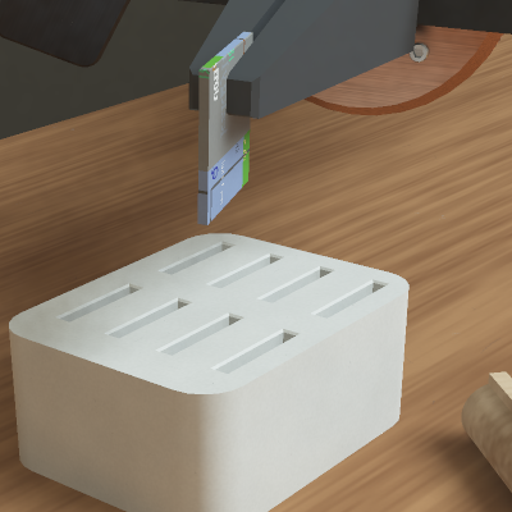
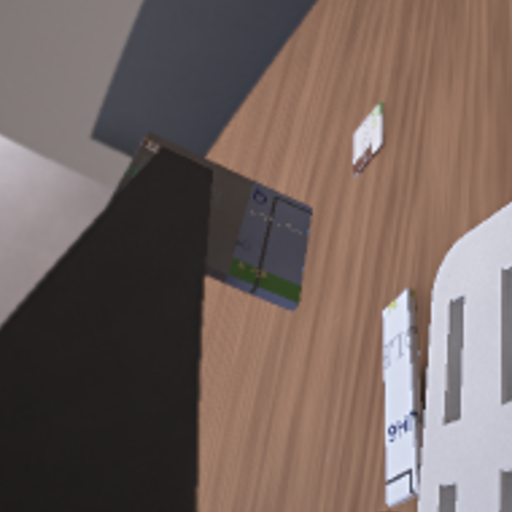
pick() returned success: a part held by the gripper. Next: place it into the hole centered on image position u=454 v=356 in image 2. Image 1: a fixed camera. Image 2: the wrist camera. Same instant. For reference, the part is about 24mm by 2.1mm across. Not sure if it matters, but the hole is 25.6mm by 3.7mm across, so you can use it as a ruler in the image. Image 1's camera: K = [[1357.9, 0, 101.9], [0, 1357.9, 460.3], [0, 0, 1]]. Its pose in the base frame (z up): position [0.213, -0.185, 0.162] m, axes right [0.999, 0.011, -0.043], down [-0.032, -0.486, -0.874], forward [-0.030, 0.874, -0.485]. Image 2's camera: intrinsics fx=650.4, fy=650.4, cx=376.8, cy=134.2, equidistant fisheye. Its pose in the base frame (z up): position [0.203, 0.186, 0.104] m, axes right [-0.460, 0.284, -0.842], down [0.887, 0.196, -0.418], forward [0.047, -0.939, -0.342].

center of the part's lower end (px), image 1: [223, 202]
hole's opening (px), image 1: [256, 350]
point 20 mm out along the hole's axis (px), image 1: [257, 265]
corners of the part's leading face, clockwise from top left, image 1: [239, 180], [248, 181], [207, 226], [197, 224]
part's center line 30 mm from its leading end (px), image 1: [226, 59]
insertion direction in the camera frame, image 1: [0.04, 0.87, 0.48]
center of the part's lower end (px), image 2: [304, 255]
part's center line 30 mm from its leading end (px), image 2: [135, 179]
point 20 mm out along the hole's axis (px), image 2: [363, 325]
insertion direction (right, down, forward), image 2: [0.84, 0.42, 0.34]
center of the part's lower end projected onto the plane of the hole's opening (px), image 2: [470, 319]
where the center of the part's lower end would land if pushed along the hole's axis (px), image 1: [223, 354]

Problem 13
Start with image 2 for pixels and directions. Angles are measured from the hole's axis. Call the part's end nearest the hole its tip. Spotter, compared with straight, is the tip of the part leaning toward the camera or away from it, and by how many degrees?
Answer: Toward the camera, 5.6°

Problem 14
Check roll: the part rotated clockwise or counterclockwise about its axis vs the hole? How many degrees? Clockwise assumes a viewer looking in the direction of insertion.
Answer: counterclockwise, 17.1°

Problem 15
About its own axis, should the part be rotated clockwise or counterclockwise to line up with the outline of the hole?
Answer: clockwise

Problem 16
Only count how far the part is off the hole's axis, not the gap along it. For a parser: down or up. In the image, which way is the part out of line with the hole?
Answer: up

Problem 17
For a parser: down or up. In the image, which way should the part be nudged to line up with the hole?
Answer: down

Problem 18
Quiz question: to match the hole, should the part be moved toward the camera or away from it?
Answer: Away from it

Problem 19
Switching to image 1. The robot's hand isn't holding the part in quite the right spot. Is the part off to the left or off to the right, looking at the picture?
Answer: It's off to the left.

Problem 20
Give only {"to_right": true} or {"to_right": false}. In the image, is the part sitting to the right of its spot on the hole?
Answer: {"to_right": false}
